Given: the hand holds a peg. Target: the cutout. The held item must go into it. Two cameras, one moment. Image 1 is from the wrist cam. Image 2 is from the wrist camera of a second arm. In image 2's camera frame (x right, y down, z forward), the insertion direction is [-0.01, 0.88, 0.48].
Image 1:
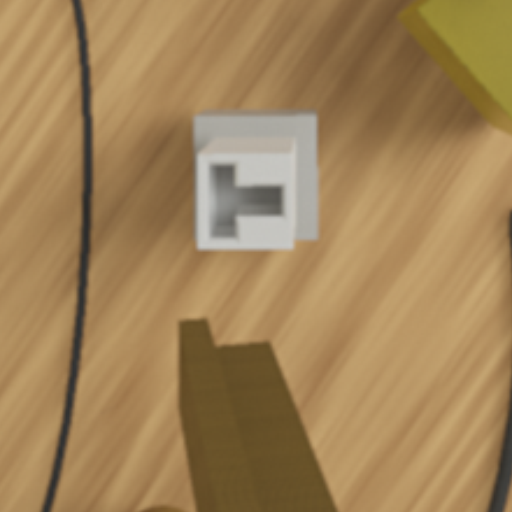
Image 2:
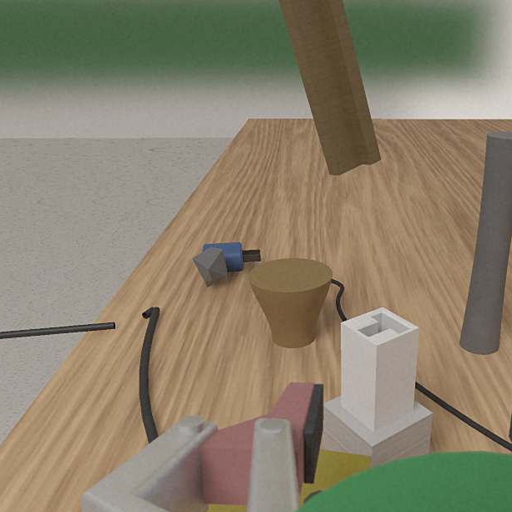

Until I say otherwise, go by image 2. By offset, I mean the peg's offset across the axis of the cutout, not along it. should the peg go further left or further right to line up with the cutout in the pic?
further right
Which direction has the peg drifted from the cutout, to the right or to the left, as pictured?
It has drifted to the left.
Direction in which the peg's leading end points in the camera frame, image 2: [0.26, 0.84, 0.47]
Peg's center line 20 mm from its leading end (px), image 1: (239, 412)
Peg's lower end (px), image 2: (351, 167)
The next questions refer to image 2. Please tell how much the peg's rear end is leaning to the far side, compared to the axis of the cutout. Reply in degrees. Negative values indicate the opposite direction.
-1.2
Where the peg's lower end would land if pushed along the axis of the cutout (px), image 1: (246, 281)
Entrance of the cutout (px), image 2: (379, 325)
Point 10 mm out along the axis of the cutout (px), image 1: (242, 207)
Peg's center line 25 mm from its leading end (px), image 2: (334, 106)
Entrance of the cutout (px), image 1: (245, 201)
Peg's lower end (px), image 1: (224, 360)
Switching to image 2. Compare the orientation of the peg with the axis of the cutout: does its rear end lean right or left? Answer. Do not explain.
Left
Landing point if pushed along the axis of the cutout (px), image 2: (350, 308)
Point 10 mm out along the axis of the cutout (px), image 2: (380, 305)
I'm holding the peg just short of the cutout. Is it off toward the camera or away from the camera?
It's off away from the camera.
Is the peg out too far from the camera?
Yes
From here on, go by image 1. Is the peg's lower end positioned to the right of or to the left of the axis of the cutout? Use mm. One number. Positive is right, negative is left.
+0.5
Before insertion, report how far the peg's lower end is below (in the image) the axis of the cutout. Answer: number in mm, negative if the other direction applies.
+21.1
